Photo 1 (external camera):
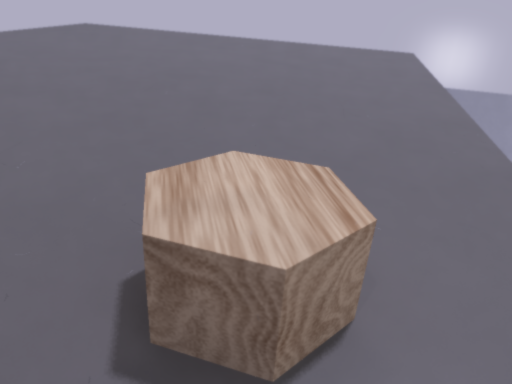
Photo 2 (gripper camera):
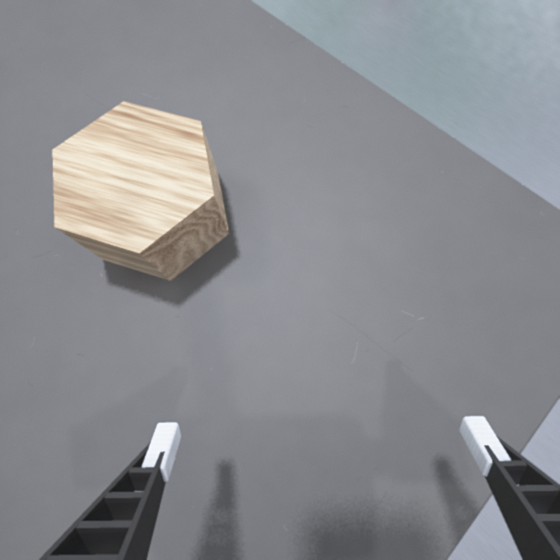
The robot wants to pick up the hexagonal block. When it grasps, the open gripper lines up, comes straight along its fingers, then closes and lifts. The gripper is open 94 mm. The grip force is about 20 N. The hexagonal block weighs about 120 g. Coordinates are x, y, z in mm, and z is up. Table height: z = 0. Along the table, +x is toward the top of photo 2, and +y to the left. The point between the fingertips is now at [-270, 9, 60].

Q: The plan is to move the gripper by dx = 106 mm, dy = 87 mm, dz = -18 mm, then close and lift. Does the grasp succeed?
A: Yes
